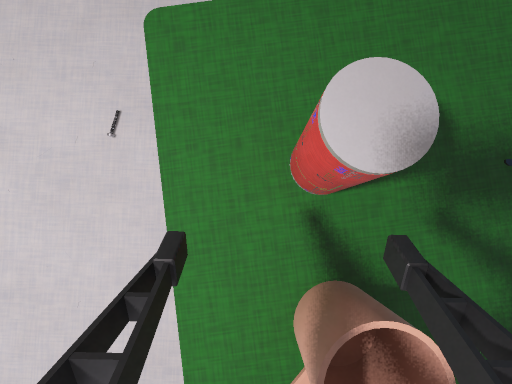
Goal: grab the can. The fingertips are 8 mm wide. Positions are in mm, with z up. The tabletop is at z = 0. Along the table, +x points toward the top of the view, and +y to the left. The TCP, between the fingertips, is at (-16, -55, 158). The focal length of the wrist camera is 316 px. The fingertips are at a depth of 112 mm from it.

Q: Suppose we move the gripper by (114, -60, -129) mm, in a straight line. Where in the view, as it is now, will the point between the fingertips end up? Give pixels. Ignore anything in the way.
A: (346, 84)

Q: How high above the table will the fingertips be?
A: 30 mm

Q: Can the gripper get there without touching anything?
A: No.

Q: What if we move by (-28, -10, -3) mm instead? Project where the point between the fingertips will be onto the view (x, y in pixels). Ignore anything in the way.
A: (314, 325)

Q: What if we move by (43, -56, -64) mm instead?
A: (374, 157)

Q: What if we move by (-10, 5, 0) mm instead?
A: (271, 275)

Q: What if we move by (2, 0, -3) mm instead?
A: (284, 238)

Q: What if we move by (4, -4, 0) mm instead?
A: (297, 233)

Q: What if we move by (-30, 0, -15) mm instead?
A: (282, 318)

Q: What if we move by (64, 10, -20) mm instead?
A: (258, 92)
